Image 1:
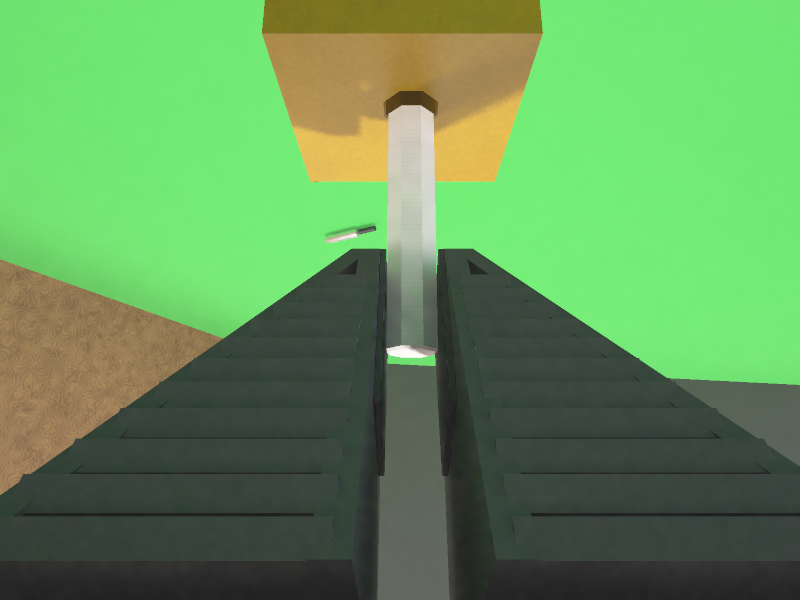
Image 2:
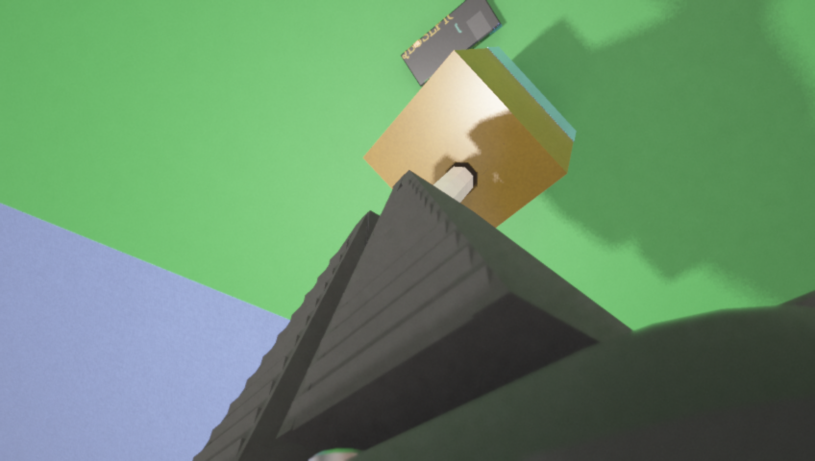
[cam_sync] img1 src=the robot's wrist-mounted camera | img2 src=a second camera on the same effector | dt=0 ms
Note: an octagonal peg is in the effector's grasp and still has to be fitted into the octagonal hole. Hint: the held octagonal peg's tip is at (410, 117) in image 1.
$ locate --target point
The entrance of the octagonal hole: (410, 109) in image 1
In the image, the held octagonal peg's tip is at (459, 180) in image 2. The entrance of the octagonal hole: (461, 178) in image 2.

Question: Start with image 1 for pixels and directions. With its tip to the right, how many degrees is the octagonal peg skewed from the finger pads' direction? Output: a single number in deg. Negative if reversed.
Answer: 0

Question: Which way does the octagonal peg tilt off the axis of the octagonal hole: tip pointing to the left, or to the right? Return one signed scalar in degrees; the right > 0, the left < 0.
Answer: 0

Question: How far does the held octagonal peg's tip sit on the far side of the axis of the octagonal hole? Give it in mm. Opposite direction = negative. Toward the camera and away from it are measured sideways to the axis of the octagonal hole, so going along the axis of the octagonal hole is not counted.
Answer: 0

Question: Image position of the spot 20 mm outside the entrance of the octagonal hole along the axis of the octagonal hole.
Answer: (411, 220)

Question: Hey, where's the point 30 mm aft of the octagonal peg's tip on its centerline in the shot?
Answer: (411, 293)

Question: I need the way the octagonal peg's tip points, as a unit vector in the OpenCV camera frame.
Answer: [0.00, -0.96, 0.28]

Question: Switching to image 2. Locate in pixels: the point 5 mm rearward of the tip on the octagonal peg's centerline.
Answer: (454, 186)

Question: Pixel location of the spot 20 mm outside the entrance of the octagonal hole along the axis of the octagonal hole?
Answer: (436, 204)

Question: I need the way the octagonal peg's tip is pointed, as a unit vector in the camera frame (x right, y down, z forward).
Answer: [0.39, -0.39, 0.84]

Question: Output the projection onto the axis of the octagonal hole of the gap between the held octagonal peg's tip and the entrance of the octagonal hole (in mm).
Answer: 2 mm

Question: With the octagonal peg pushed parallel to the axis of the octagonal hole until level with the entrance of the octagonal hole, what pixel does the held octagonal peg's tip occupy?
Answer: (461, 178)

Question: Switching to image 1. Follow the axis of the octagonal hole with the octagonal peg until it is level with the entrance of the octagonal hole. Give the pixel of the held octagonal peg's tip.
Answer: (410, 109)
